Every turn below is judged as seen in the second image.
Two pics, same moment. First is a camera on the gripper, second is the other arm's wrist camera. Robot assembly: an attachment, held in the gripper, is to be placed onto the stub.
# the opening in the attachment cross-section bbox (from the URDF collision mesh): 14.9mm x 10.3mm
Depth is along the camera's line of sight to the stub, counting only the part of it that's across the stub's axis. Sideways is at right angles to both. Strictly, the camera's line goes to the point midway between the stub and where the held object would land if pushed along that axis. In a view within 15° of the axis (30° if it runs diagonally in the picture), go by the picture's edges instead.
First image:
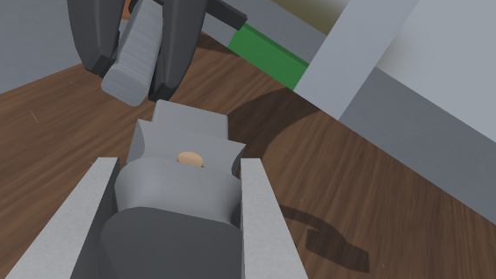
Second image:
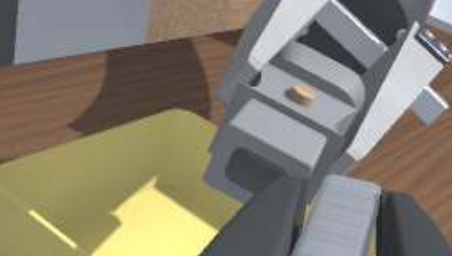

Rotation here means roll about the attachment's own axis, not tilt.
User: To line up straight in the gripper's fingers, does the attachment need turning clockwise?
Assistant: Yes
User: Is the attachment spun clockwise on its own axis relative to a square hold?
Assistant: No
